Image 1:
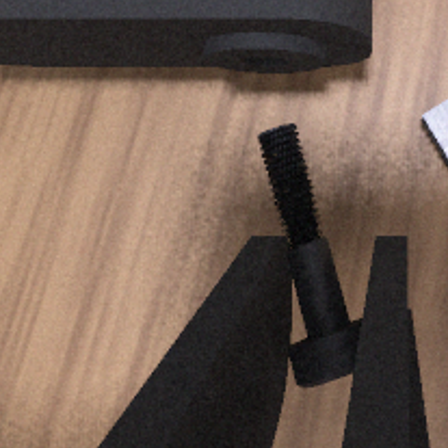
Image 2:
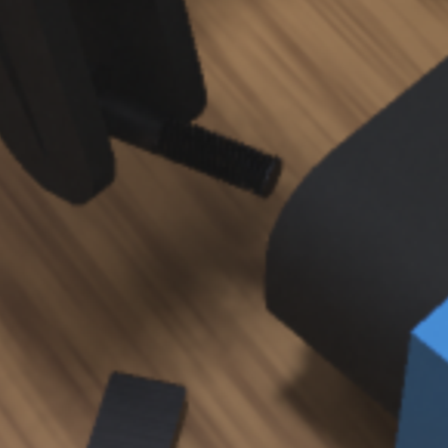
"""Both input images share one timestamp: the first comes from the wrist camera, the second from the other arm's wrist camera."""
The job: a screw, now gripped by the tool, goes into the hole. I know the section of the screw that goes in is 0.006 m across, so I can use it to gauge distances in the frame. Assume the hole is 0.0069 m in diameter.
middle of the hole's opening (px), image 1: [265, 61]
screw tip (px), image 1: [276, 130]
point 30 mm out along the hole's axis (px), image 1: [249, 291]
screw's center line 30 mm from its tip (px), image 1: [336, 356]
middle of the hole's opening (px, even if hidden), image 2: [336, 199]
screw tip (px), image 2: [273, 178]
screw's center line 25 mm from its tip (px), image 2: [104, 111]
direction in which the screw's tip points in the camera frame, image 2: [0.89, 0.35, -0.29]
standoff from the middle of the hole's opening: 9 mm
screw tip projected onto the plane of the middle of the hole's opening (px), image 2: [325, 220]
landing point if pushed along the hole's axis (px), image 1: [280, 65]
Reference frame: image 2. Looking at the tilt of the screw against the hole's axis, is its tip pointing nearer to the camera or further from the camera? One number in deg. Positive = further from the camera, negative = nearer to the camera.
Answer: 9
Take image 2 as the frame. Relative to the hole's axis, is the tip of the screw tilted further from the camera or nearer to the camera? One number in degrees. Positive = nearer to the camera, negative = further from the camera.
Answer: -9
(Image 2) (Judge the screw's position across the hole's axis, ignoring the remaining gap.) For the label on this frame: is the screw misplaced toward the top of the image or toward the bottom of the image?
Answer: Bottom
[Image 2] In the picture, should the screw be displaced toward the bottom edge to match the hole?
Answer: No
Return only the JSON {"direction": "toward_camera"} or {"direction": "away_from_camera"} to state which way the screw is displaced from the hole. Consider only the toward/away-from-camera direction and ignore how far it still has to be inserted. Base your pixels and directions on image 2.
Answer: {"direction": "away_from_camera"}
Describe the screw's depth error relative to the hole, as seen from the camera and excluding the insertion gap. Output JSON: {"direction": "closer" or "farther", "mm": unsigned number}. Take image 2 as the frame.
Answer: {"direction": "farther", "mm": 2}
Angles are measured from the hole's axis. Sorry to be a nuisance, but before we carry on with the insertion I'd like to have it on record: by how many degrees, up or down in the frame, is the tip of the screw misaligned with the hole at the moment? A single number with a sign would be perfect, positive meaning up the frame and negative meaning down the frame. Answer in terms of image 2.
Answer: +16°
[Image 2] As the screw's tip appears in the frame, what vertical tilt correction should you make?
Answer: Tip tilted down
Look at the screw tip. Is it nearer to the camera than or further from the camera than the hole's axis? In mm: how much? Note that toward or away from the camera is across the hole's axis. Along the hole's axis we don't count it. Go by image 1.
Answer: further, 2 mm
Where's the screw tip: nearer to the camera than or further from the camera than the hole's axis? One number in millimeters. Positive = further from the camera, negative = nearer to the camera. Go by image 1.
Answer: 2
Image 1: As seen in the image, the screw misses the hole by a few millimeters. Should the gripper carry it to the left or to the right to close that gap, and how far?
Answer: To the left, 2 mm
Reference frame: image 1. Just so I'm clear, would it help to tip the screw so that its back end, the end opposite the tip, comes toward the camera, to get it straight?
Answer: No
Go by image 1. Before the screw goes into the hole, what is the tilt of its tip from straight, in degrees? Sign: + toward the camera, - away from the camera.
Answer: -3°
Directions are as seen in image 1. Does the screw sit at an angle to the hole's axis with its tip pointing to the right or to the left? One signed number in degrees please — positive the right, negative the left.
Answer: -18
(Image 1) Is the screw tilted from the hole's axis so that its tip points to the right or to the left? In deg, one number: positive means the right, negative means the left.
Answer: -18
